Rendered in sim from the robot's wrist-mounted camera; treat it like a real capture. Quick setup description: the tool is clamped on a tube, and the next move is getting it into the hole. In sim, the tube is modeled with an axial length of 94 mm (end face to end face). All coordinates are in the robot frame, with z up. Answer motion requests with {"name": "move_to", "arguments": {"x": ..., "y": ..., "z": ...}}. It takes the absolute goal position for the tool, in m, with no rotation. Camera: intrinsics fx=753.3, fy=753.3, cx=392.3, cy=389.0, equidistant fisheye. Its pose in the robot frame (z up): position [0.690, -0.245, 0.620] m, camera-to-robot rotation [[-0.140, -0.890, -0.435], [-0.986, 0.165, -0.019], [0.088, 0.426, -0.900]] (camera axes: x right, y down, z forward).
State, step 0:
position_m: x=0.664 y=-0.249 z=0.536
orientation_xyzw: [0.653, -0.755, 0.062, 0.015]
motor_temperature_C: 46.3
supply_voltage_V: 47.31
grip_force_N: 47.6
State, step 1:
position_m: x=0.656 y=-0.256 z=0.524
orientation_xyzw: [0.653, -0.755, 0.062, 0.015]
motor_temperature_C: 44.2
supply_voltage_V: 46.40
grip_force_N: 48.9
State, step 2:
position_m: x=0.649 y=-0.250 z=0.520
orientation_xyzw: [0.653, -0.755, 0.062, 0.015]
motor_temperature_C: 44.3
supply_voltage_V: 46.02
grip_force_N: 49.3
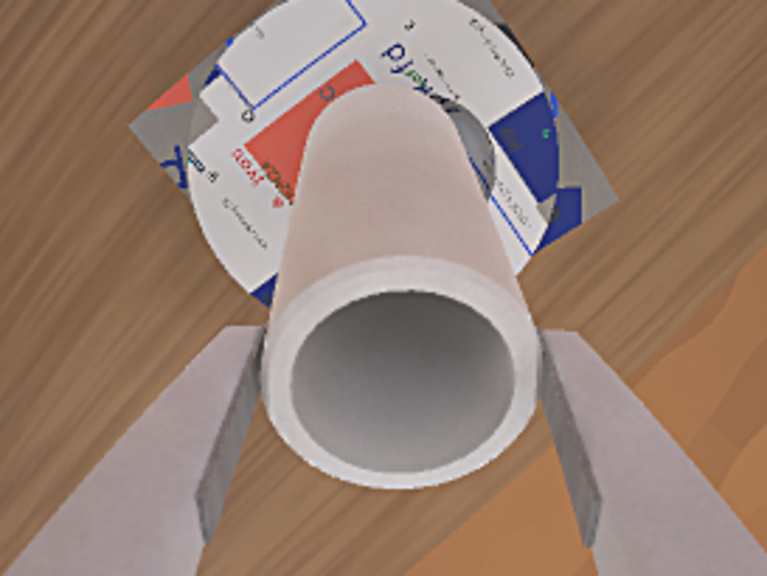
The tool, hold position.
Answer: {"name": "move_to", "arguments": {"x": 0.649, "y": -0.250, "z": 0.520}}
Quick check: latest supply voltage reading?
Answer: 46.02 V
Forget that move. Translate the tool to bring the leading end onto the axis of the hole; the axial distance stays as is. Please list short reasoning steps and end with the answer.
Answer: Now at x=0.649 y=-0.250 z=0.520
Move by x=-0.005 y=-0.008 z=0.001
x: 0.649 - 0.005 = 0.644
y: -0.250 - 0.008 = -0.258
z: 0.520 + 0.001 = 0.521
Answer: {"name": "move_to", "arguments": {"x": 0.644, "y": -0.258, "z": 0.521}}
